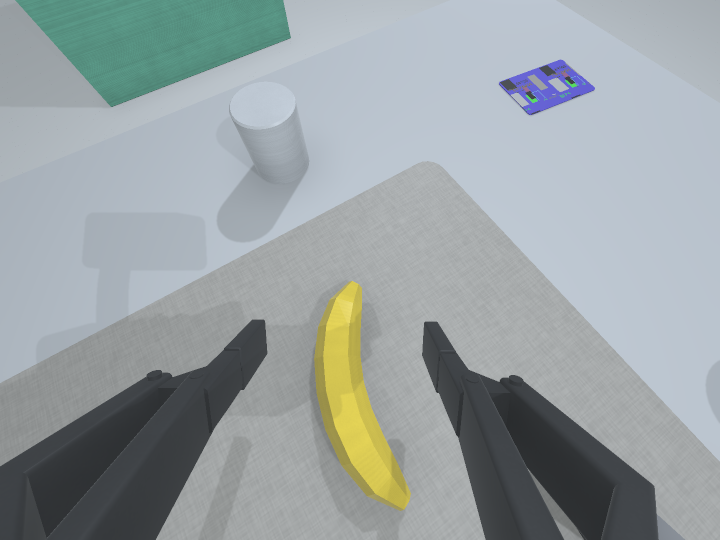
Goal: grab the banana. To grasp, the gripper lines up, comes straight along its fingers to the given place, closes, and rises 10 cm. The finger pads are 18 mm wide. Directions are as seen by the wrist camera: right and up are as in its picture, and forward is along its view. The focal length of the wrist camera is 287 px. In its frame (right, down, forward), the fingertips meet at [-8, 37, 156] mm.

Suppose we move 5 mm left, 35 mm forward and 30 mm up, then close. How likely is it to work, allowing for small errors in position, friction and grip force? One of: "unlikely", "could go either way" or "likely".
unlikely
